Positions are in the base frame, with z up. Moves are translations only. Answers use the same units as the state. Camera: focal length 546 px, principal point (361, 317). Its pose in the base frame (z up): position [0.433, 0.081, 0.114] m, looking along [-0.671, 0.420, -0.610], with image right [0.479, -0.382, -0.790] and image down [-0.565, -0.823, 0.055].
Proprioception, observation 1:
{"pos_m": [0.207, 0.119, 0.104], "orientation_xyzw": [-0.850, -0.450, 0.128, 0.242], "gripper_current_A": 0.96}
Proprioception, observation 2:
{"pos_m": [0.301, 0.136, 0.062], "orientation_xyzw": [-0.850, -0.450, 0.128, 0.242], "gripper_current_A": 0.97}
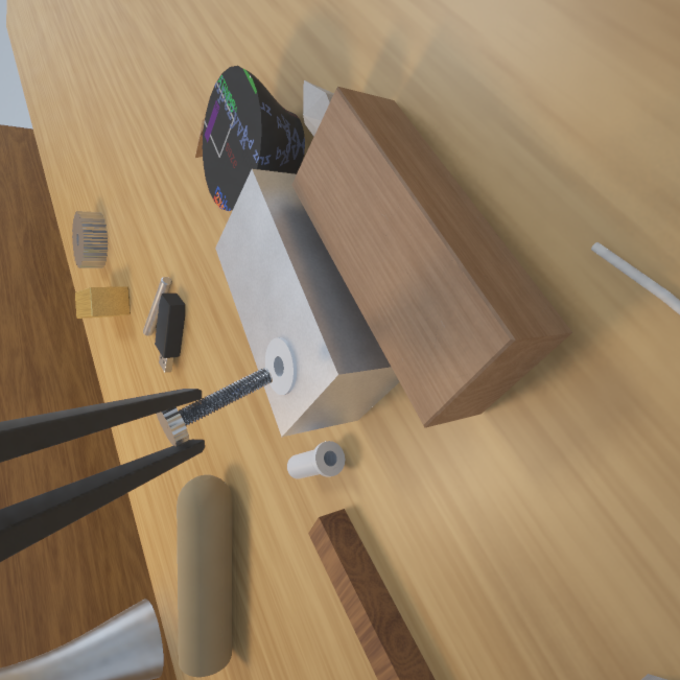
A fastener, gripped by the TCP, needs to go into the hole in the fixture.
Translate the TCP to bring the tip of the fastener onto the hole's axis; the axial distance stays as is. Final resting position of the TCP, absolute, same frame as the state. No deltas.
[0.290, 0.144, 0.062]
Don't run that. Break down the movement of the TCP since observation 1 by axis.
[0.094, 0.017, -0.042]
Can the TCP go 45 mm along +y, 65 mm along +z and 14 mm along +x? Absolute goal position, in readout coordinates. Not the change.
[0.315, 0.181, 0.127]
